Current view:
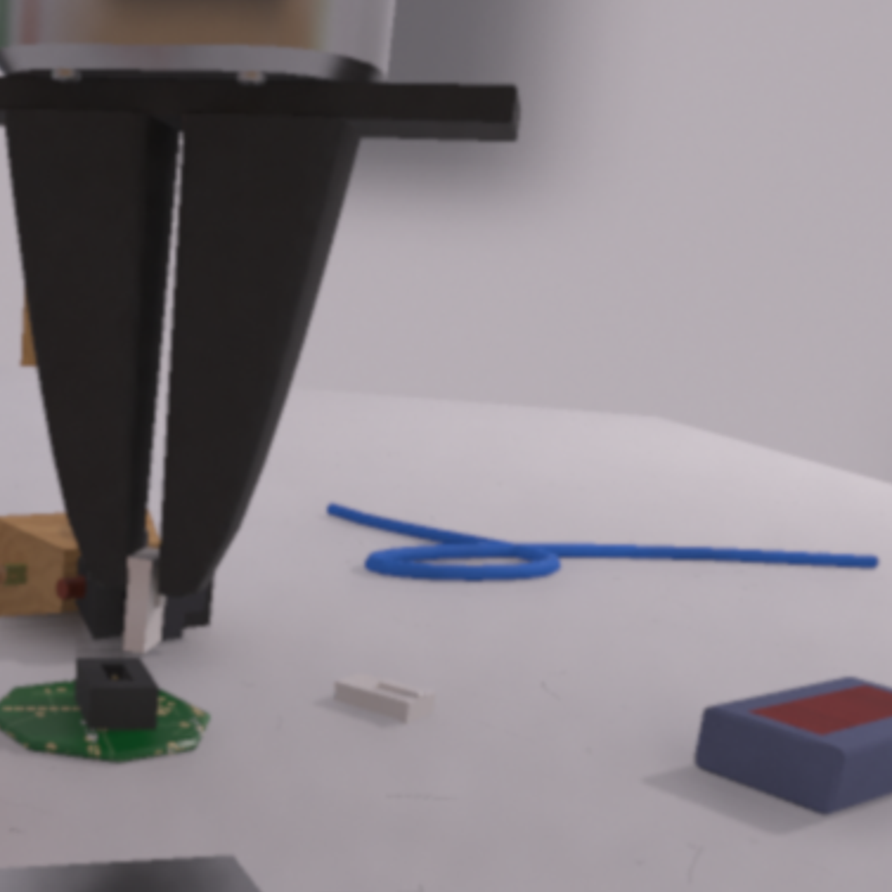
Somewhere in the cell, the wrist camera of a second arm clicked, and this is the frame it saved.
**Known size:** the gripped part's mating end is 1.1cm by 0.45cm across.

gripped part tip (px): [142, 646]
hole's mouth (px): [116, 672]
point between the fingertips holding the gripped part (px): [148, 588]
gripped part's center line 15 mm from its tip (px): [147, 576]
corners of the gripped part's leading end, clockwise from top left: [123, 651], [140, 638], [160, 642], [144, 654]
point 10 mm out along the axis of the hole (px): [119, 626]
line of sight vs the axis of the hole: 73 degrees
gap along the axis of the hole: 6 mm
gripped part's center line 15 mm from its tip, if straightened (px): [147, 576]
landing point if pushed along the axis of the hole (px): [140, 672]

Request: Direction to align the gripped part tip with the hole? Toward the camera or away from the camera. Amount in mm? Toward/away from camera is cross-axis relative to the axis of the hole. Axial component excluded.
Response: toward, 1 mm

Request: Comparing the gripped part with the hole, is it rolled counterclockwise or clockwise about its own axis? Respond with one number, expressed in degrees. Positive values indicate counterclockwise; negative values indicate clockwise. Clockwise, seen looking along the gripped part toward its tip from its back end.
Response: -29

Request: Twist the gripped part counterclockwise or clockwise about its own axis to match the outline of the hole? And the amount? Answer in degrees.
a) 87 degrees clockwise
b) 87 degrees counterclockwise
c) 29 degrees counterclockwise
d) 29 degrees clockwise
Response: c

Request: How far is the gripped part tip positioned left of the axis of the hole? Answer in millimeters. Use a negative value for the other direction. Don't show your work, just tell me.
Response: -5

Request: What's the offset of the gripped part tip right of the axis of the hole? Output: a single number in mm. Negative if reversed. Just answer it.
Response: +5

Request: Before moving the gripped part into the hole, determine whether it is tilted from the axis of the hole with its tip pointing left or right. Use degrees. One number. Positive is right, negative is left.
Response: 0

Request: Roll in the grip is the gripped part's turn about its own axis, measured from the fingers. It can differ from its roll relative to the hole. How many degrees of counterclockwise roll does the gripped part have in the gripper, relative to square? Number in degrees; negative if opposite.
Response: 0
